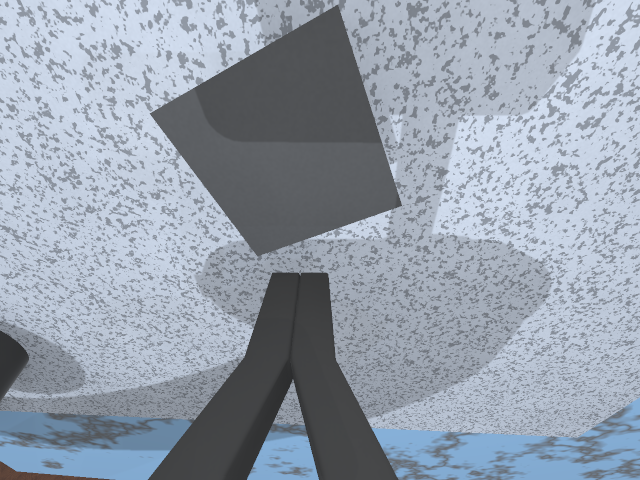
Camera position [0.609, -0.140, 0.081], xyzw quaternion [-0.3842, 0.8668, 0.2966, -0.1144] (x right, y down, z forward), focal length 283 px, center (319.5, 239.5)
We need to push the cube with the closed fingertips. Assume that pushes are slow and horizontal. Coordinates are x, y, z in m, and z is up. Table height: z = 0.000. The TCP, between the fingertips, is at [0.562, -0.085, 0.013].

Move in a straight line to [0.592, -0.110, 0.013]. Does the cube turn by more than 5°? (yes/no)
yes
